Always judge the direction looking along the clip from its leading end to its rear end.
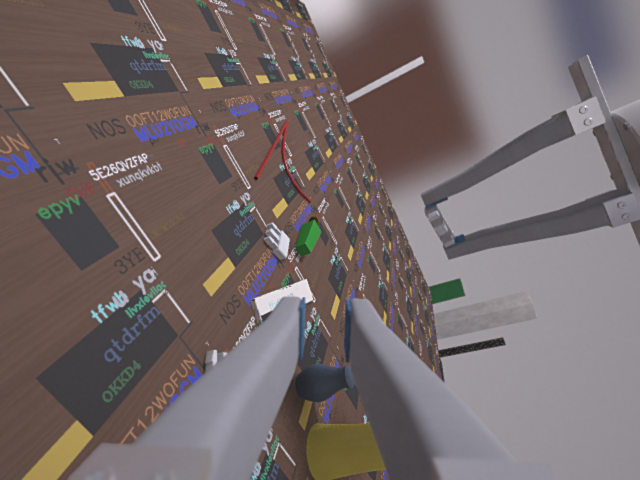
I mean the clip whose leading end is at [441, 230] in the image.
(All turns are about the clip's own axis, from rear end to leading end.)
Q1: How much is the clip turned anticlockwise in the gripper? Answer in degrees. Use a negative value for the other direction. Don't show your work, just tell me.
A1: 6.4

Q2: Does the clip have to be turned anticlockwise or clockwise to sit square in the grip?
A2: Clockwise
